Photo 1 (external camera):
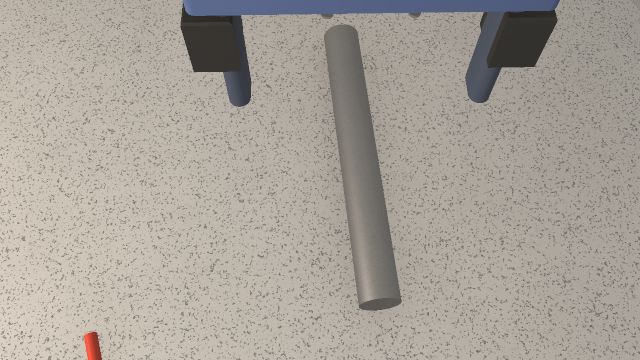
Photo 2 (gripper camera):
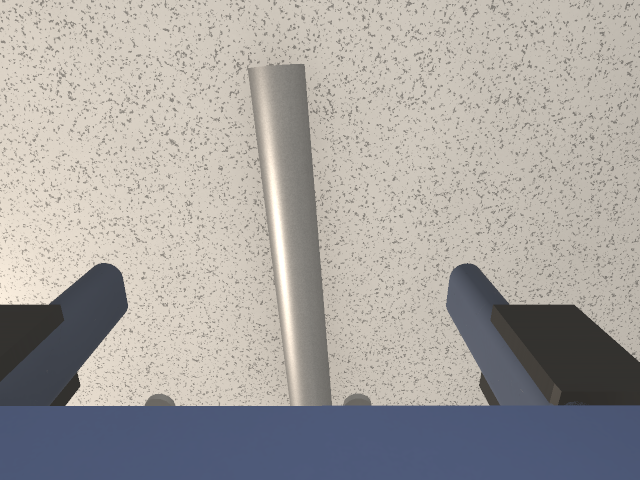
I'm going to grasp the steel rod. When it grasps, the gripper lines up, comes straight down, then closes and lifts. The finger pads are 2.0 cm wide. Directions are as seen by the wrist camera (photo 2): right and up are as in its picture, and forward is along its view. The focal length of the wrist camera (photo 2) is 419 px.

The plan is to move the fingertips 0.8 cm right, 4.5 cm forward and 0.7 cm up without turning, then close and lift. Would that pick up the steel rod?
Yes.

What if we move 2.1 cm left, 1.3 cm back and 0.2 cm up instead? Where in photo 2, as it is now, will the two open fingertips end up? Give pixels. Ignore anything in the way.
[36, 289] and [389, 289]

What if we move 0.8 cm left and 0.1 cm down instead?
[101, 293] and [422, 293]
